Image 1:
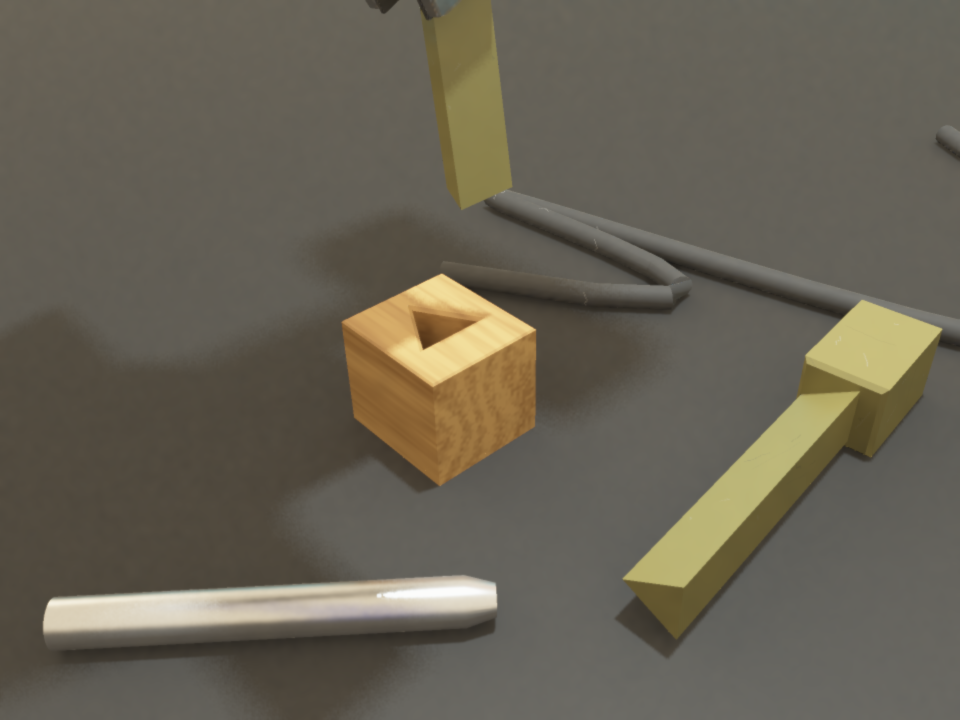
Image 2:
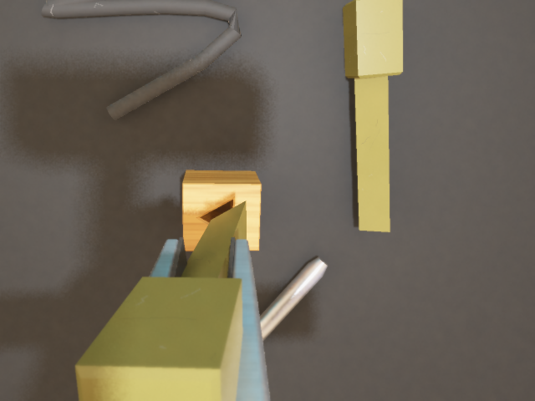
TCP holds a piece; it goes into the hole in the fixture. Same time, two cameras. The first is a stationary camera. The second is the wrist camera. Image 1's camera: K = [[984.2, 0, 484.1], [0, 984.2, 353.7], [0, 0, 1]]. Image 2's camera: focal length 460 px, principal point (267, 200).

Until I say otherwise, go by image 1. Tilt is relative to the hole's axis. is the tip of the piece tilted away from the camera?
no

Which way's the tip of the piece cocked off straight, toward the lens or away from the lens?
Toward

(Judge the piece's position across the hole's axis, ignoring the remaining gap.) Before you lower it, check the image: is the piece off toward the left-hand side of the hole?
No

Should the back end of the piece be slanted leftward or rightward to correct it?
It should be slanted rightward.

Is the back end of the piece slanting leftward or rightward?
It slants leftward.

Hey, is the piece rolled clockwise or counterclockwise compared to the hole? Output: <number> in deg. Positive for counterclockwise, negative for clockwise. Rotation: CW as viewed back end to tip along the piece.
+2.2

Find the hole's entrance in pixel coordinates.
(437, 324)

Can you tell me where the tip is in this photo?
(473, 194)

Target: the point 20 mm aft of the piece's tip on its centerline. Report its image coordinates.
(459, 89)

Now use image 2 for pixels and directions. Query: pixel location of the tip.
(234, 220)

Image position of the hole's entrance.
(221, 218)

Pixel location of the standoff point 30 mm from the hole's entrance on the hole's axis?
(223, 245)

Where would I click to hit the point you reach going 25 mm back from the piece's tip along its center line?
(224, 246)

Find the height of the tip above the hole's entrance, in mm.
28 mm

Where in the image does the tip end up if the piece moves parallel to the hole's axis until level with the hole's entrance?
(231, 198)

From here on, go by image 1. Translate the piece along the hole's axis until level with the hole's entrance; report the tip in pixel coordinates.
(477, 316)

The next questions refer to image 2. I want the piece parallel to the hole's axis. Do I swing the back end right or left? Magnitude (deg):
right, 9.1 degrees
